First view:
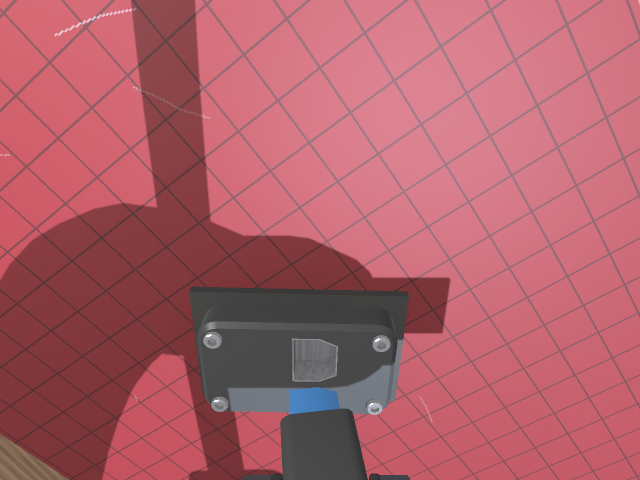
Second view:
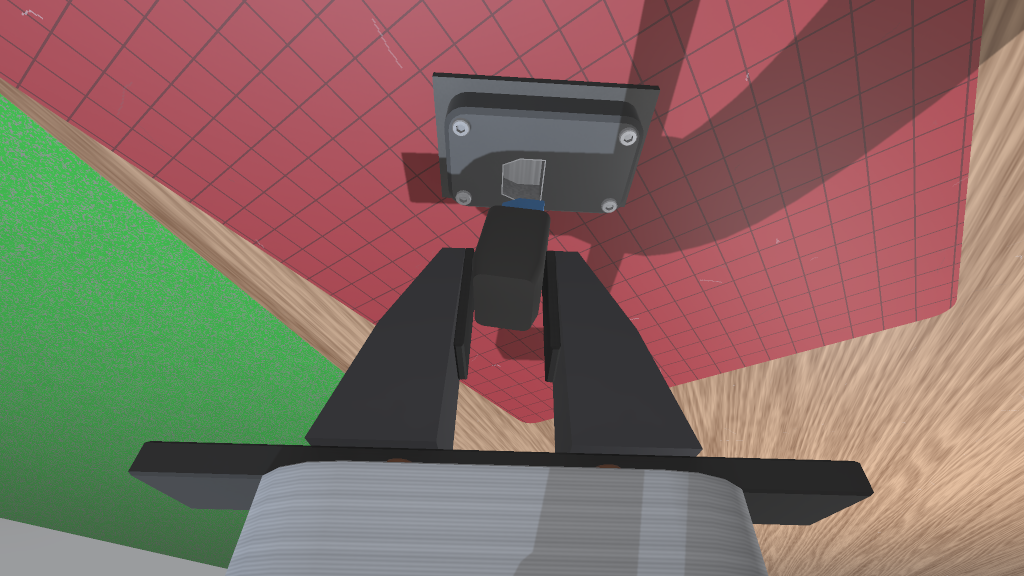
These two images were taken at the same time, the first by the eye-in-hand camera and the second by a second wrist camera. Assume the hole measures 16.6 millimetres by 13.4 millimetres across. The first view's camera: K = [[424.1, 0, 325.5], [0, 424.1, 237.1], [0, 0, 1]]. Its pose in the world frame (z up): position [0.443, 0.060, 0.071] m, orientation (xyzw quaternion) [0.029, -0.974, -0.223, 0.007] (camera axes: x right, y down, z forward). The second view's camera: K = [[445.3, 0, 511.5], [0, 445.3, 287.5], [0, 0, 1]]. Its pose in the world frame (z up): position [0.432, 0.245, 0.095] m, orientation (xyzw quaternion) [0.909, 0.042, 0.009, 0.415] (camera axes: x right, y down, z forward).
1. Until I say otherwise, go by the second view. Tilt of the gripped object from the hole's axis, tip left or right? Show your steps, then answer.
Tip at (522, 219)
30 mm back along its center line: (507, 285)
If it were straight, that would be at (522, 292)
The difference has a component of 14.6 px left
At about 3.71 px/mm, that's 14.6 / 3.71 = 3.9 mm
Its tail end leans asin(3.9 / 30) = 7° that way, so its tip points right
Answer: right

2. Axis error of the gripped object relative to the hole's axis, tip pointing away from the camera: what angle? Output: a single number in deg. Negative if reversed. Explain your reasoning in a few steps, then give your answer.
Tip at (522, 219)
30 mm back along its center line: (507, 285)
If it were straight, that would be at (522, 292)
The difference has a component of 5.8 px toward the camera
At about 2.43 px/mm, that's 5.8 / 2.43 = 2.4 mm
Its tail end leans asin(2.4 / 30) = 5° that way, so its tip points away from the camera
Answer: +5

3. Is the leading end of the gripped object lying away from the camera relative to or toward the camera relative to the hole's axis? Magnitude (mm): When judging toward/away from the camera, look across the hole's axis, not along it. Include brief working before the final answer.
The second view: tip at (522, 219), hole at (522, 180)
The first view: tip at (313, 406), hole at (314, 360)
Let g be the gap along the axis, d the offset away from the second view's camera, and s the offset to the right in the second view
s ≈ 0.0 mm
In the second view it looks 11.9 mm out along the axis: 0.58 g + 0.81 d = 11.9
In the first view it looks 12.2 mm out along the axis: 0.67 g - 0.74 d + 0.06 s = 12.2
Solving: g = 19.2 mm, d = 0.9 mm
Answer: away, 0.9 mm
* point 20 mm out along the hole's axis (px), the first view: (313, 411)
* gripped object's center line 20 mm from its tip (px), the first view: (322, 478)
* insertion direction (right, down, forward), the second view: [0.02, -0.75, 0.66]
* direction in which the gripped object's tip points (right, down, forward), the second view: [0.15, -0.69, 0.70]
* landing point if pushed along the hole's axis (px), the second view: (522, 183)
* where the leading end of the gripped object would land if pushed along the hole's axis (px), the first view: (314, 358)
